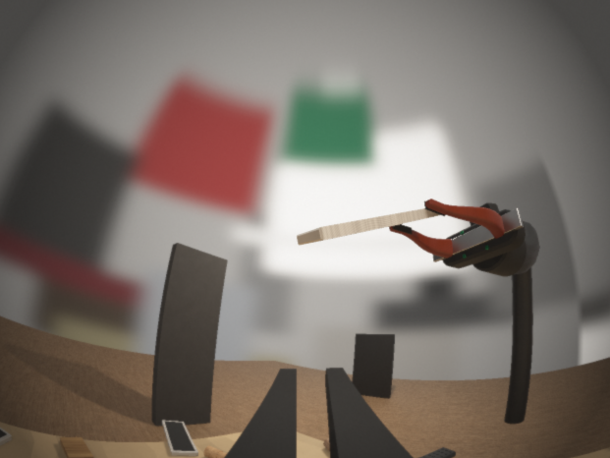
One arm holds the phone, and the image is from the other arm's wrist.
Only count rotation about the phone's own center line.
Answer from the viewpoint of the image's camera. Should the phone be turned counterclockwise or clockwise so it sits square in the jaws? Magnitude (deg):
13° counterclockwise

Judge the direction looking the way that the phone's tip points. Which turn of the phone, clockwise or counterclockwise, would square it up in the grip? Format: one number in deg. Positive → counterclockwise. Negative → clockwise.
-13

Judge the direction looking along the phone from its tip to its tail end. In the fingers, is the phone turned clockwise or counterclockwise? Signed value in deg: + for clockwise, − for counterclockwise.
13

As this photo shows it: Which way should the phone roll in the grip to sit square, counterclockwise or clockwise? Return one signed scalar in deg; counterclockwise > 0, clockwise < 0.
13
